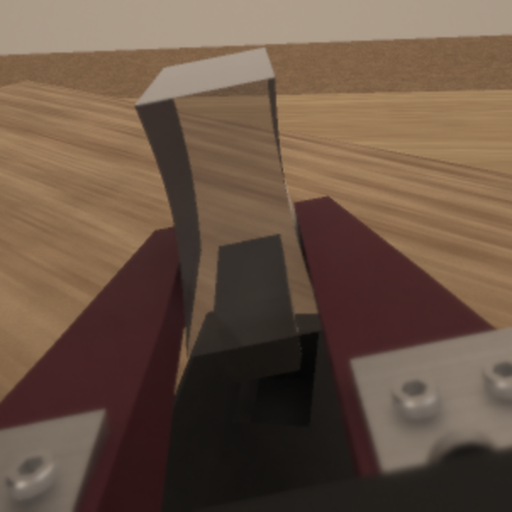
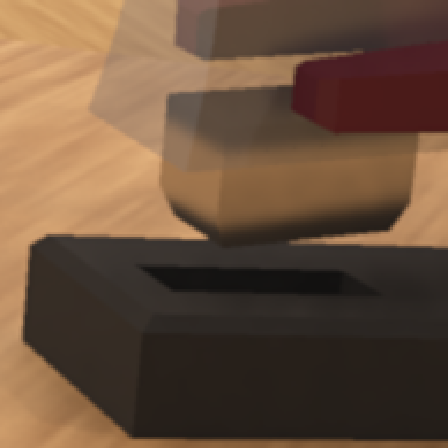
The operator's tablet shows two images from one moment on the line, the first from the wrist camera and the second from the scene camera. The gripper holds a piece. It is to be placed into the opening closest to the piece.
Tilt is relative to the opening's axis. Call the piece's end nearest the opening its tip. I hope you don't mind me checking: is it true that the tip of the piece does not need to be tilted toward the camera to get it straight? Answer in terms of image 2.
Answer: No

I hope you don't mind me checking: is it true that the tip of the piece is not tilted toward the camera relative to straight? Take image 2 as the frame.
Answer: Yes

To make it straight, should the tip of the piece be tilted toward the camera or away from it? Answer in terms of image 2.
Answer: The tip should be tilted 8° toward the camera.

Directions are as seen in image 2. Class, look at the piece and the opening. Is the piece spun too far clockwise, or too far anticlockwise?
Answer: anticlockwise

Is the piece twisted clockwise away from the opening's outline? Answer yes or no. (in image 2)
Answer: No

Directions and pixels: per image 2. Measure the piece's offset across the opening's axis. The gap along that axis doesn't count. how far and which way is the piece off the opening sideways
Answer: 1.8 mm right

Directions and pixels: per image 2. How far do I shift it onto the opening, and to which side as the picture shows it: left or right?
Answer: 1.8 mm to the left

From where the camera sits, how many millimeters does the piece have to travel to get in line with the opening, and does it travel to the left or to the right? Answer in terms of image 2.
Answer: 1.8 mm, to the left

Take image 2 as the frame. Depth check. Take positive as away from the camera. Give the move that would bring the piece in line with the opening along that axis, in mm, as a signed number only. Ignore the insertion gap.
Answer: +1.6

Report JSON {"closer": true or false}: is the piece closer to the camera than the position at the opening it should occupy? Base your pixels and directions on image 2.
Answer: {"closer": true}

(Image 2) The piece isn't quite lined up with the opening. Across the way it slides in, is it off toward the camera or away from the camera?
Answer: toward
